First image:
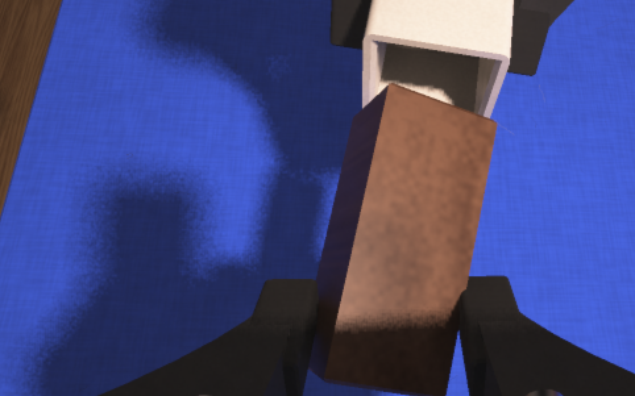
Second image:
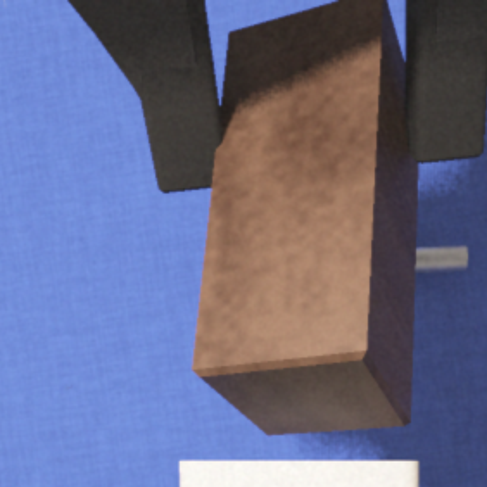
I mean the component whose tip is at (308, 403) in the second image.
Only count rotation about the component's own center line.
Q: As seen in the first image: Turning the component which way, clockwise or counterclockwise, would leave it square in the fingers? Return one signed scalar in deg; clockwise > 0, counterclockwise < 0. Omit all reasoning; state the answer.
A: -22
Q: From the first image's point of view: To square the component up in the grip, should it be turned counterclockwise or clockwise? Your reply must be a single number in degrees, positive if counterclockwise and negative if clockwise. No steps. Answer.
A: +22
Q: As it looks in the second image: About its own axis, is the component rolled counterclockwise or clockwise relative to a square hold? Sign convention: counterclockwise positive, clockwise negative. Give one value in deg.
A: +22
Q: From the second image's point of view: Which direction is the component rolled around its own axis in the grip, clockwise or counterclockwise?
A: Counterclockwise
